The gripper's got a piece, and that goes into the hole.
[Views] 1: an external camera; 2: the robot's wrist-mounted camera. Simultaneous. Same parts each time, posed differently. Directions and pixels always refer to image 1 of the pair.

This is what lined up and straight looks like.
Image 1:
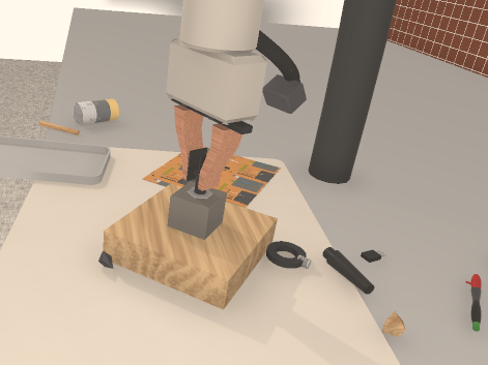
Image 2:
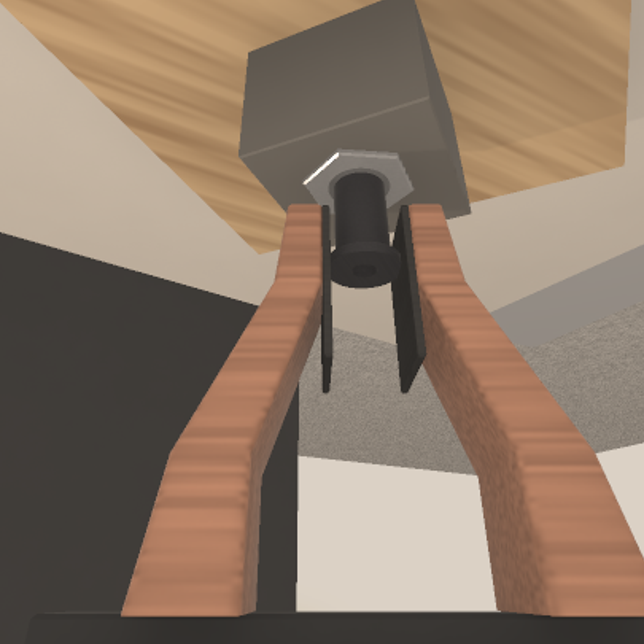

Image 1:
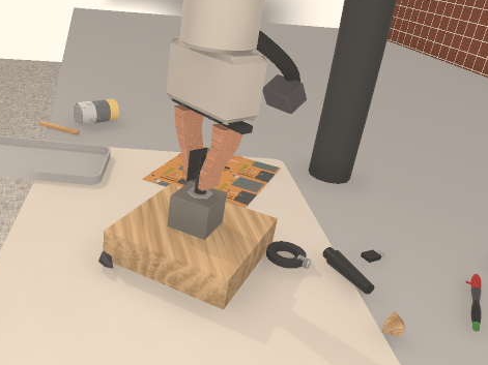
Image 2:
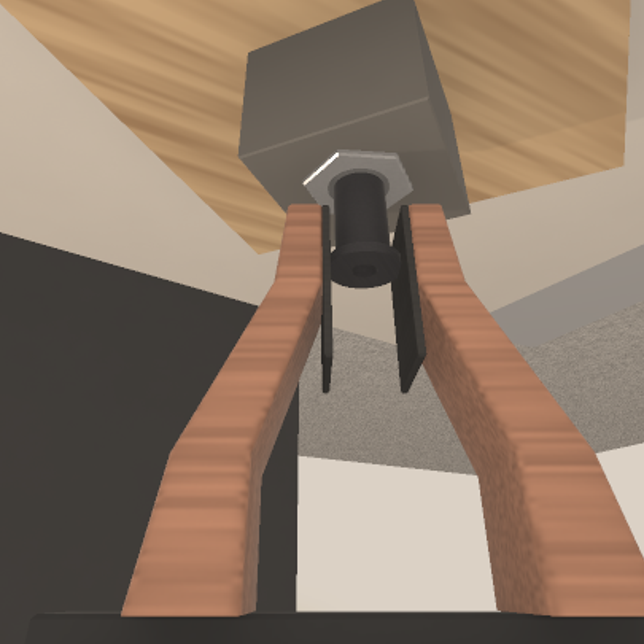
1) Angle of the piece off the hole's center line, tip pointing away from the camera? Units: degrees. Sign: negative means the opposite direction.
0

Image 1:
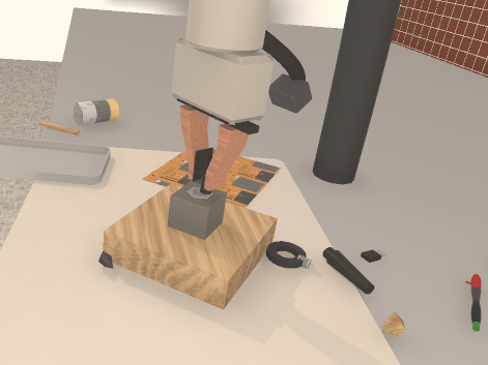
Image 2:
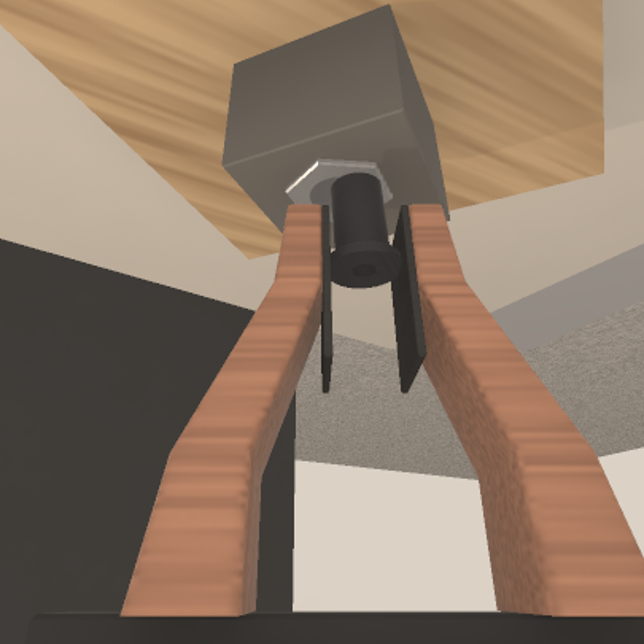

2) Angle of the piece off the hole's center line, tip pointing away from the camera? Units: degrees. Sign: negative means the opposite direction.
1

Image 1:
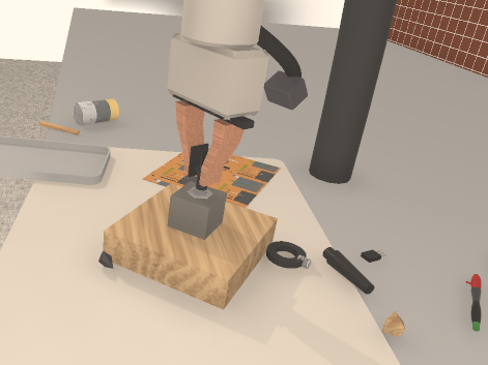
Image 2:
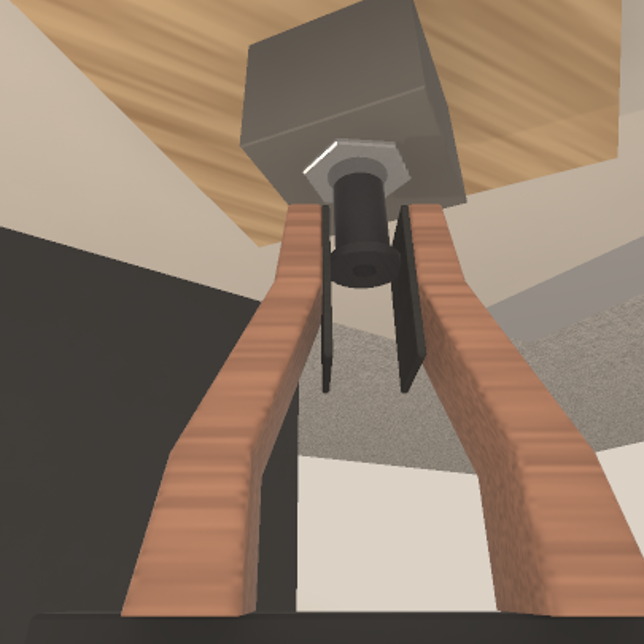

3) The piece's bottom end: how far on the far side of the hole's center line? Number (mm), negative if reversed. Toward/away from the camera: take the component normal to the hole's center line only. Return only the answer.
0.7

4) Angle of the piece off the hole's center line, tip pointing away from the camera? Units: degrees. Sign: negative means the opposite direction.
0
